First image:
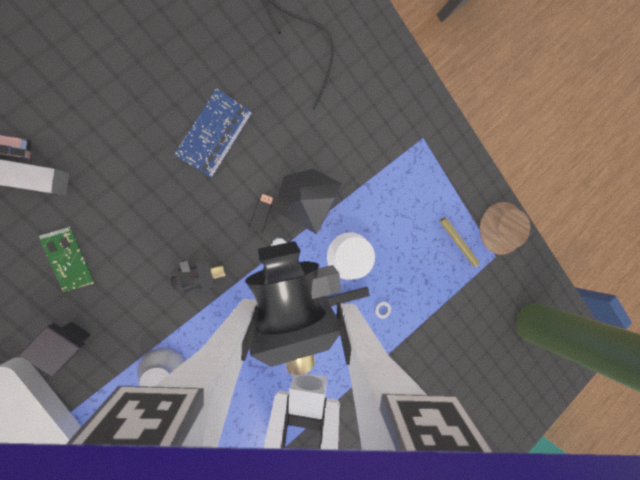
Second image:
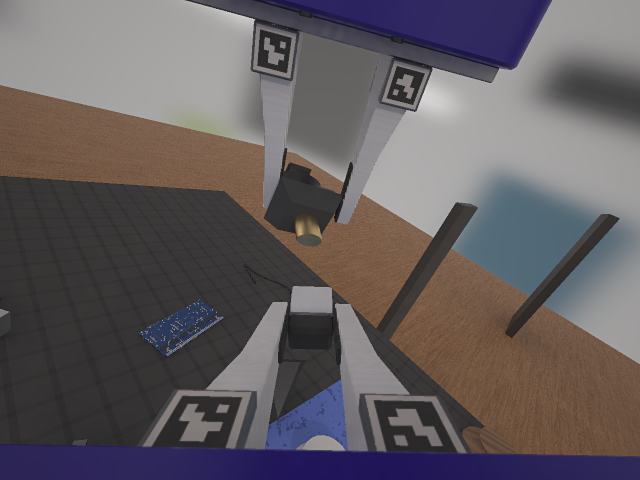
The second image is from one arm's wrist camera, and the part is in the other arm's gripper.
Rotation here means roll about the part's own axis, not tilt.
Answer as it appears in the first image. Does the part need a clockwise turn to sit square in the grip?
yes
